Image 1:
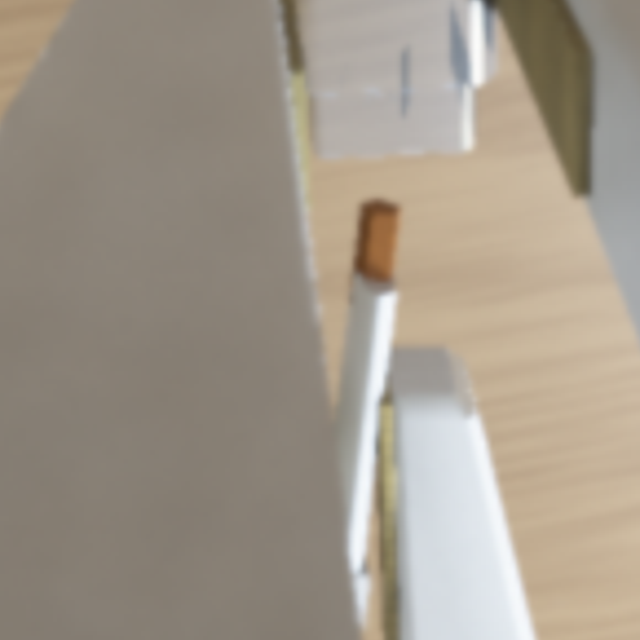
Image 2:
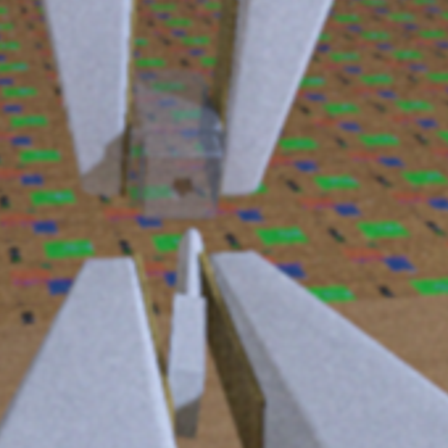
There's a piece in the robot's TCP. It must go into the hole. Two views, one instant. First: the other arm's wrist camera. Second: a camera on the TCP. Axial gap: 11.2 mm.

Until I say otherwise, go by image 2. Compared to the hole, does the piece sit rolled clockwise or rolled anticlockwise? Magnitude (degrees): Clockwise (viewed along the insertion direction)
Can't tell exactly from this view: somewhere between 26.0 deg clockwise and 8.0 deg anticlockwise. I'd look again from closer, or from another side.

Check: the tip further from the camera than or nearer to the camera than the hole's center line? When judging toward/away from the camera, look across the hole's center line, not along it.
further

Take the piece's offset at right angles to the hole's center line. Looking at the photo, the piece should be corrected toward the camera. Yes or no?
Yes

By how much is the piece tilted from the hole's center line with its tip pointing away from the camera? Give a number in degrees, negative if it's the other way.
16.6

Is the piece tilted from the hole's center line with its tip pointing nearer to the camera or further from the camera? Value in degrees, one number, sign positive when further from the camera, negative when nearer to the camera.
16.6

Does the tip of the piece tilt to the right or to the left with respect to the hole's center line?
right

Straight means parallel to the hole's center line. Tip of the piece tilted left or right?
Right

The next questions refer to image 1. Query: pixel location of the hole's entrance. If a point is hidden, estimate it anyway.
x=383, y=109

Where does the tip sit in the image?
x=382, y=207

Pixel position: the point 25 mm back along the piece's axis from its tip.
x=347, y=495

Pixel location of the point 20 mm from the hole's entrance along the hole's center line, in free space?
x=388, y=316

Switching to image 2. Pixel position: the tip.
x=190, y=241

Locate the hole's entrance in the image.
x=181, y=188

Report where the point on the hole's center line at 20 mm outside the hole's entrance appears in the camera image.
x=200, y=261

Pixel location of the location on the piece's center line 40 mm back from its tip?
x=184, y=367

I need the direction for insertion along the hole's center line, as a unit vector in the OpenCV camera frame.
[0.00, -0.49, 0.87]

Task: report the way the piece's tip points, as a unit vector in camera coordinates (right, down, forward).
[0.17, -0.26, 0.95]

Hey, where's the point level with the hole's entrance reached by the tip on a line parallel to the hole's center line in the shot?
x=180, y=202

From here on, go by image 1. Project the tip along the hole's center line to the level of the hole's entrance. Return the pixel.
x=379, y=90
